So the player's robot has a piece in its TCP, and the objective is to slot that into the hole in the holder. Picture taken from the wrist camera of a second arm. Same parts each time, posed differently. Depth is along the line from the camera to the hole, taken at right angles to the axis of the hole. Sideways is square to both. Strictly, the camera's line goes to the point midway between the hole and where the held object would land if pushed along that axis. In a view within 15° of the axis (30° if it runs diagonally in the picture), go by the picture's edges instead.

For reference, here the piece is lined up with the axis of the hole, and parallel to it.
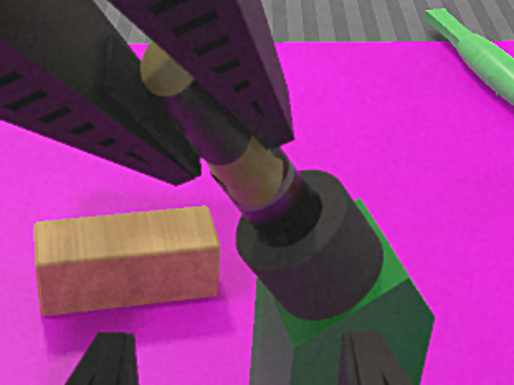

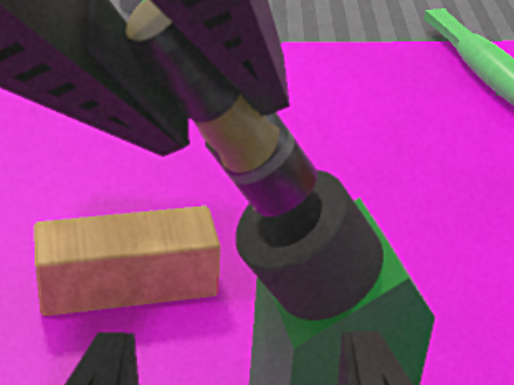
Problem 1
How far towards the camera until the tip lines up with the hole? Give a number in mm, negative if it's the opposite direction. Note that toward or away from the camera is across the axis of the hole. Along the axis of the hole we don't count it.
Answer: -6.3
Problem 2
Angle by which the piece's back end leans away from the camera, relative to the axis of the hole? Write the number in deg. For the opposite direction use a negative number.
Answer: +10
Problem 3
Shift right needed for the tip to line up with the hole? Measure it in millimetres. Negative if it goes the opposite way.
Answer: -2.3
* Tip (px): (286, 190)
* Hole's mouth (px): (288, 216)
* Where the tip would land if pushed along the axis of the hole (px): (314, 228)

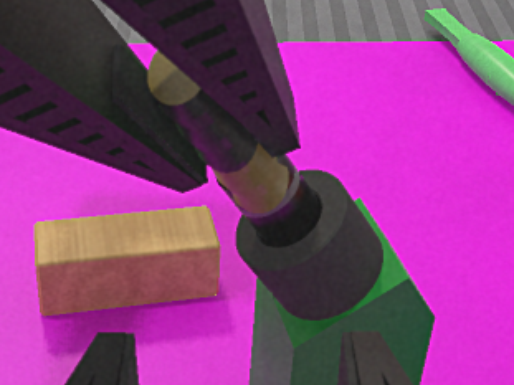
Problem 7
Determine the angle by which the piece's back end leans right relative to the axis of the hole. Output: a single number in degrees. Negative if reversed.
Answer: 0
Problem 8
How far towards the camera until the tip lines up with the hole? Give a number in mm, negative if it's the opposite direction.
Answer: +0.1
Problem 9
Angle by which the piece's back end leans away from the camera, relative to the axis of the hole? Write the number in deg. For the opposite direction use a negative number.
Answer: 0
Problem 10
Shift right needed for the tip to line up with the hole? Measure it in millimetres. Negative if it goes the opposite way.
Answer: 0.0
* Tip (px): (288, 215)
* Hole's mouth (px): (288, 216)
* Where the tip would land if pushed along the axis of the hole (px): (288, 216)
